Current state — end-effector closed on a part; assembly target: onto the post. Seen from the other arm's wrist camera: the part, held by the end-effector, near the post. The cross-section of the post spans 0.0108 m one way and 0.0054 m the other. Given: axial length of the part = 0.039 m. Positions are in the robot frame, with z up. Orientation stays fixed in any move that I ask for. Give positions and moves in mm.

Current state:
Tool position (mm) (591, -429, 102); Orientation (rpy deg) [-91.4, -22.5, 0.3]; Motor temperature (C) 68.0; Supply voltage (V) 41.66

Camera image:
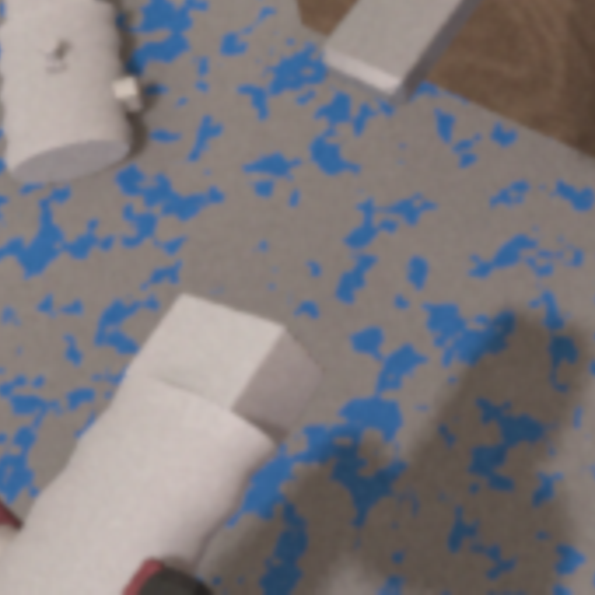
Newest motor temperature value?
68.0 C
